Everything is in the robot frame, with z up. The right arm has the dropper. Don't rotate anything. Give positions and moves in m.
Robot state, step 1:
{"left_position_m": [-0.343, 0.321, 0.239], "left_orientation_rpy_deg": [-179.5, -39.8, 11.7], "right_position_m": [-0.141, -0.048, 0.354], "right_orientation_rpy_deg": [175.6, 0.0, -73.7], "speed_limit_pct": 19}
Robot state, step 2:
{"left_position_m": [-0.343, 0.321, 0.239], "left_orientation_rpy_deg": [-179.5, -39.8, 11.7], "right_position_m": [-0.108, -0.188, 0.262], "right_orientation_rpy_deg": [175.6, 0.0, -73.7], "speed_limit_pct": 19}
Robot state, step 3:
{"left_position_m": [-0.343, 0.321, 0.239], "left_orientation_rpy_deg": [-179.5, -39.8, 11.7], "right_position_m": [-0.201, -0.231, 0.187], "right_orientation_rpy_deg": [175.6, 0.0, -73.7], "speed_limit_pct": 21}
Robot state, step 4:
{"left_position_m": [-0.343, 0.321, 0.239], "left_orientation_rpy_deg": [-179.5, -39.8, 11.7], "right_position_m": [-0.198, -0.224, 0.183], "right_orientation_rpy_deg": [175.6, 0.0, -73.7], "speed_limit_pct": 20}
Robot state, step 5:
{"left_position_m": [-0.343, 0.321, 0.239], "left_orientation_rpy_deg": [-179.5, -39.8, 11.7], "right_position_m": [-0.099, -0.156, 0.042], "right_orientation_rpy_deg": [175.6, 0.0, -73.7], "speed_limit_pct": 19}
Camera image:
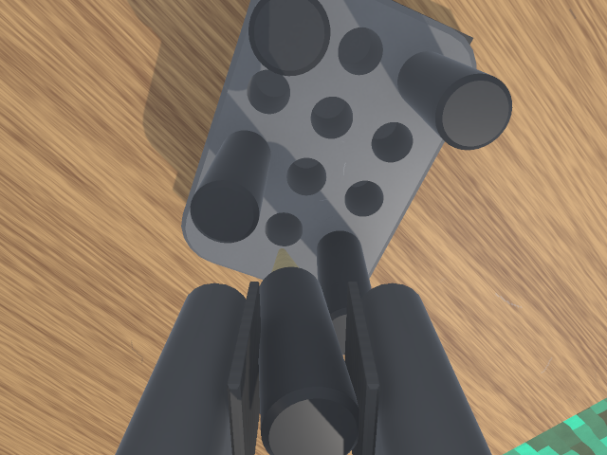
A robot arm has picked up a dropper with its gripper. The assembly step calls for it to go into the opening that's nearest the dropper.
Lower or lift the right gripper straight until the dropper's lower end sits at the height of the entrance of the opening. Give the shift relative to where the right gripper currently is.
[0.000, 0.000, -0.017]
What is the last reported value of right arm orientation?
[175.6, 0.0, -73.7]
